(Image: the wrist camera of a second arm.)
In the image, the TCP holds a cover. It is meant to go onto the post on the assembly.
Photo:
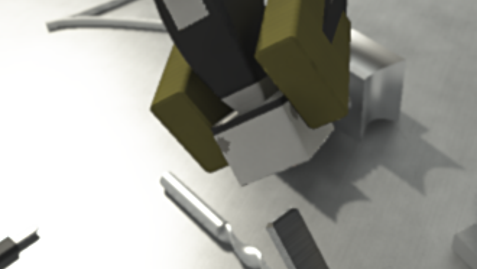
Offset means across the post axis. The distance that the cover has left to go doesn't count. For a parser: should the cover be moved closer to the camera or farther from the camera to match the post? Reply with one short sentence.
It should be moved farther from the camera.
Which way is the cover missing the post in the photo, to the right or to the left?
It's missing it to the right.
